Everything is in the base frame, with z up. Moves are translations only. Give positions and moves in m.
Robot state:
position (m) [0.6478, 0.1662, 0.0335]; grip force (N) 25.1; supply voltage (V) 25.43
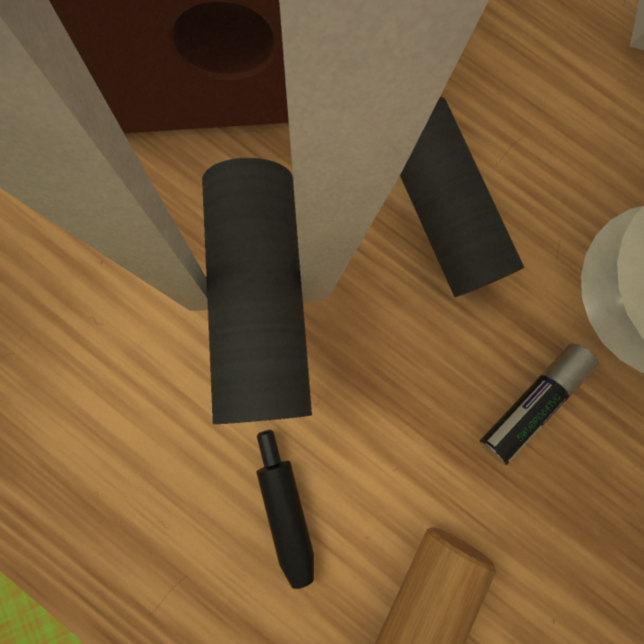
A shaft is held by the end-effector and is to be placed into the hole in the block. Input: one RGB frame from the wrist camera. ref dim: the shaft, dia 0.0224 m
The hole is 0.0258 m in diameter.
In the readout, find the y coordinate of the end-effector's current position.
0.1662 m

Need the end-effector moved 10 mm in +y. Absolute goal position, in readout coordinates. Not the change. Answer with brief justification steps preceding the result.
Now at [0.6478, 0.1662, 0.0335]
Move by [0.0000, 0.0100, 0.0000]
x: 0.6478 + 0.0000 = 0.6478
y: 0.1662 + 0.0100 = 0.1762
z: 0.0335 + 0.0000 = 0.0335
Answer: [0.6478, 0.1762, 0.0335]
